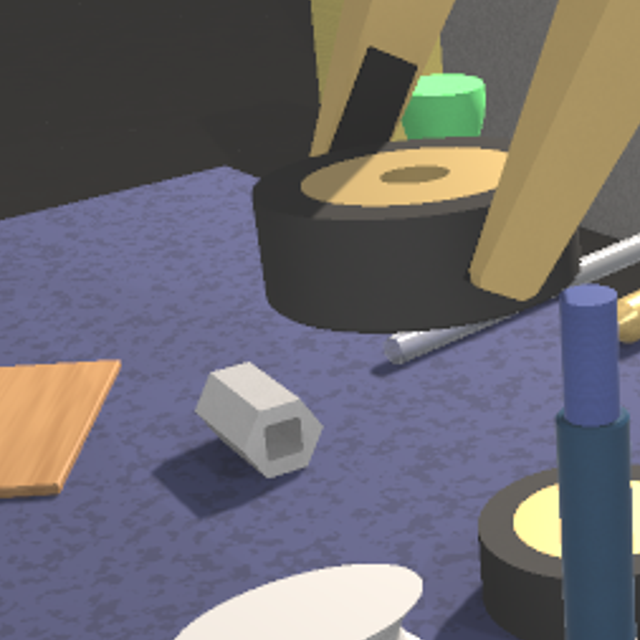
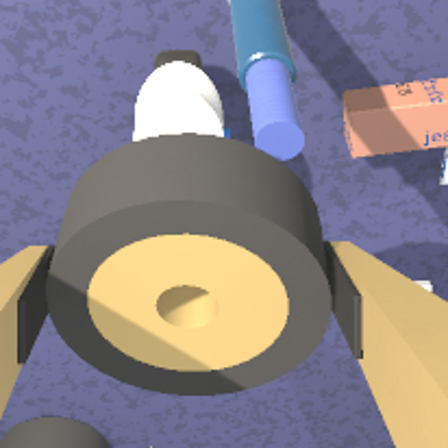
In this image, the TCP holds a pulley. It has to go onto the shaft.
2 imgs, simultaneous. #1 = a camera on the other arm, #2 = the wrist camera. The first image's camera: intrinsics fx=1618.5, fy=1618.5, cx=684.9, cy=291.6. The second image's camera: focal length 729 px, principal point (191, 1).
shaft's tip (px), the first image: (587, 295)
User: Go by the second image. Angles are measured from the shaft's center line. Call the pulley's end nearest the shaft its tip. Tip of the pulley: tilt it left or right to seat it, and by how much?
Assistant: Left by 3.4°
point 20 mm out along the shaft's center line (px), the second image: (293, 217)
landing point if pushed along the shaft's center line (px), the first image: (427, 294)
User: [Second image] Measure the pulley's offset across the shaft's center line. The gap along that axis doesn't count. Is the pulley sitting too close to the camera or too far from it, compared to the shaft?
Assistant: Too far
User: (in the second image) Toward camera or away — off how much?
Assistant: 19 mm away from the camera.
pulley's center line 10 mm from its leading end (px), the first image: (419, 223)
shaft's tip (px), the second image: (279, 141)
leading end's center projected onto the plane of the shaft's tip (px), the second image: (191, 222)
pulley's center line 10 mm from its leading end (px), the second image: (189, 270)
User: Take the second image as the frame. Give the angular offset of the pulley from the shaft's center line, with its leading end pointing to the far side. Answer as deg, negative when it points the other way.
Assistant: -0.1
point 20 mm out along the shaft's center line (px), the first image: (583, 180)
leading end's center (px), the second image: (192, 231)
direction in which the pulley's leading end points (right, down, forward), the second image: [0.05, -0.48, 0.88]
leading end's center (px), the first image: (426, 280)
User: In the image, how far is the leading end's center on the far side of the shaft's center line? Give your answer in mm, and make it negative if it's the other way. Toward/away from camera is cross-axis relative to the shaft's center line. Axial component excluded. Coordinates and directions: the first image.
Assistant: 5
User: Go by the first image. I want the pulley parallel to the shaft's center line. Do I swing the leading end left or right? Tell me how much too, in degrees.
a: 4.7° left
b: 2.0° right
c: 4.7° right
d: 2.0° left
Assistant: d
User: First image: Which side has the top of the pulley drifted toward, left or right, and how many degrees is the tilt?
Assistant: Left, 2.0°
